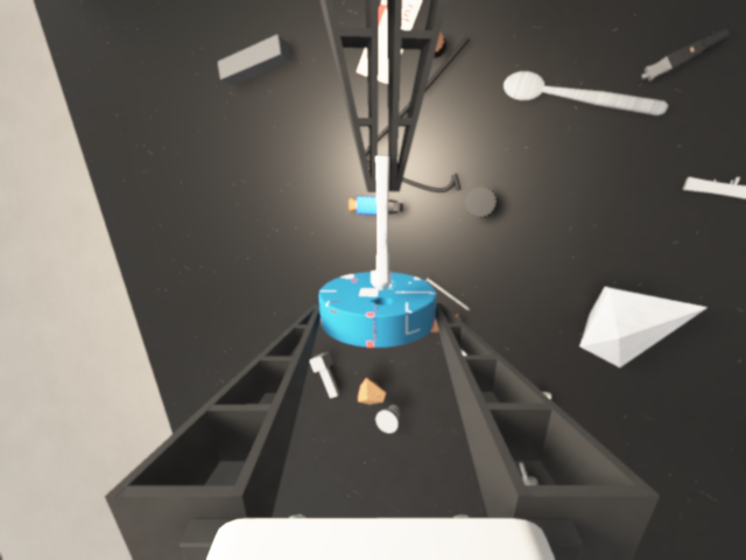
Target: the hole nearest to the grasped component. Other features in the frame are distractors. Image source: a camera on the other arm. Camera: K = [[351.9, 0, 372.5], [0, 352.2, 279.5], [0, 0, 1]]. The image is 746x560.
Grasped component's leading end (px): [382, 288]
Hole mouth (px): [382, 301]
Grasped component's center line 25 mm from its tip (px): [383, 237]
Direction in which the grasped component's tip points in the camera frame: [0.01, 0.94, 0.34]
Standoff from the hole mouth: 6.7 mm
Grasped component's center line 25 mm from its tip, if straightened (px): [382, 237]
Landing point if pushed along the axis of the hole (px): [382, 301]
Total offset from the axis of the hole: 0.1 mm
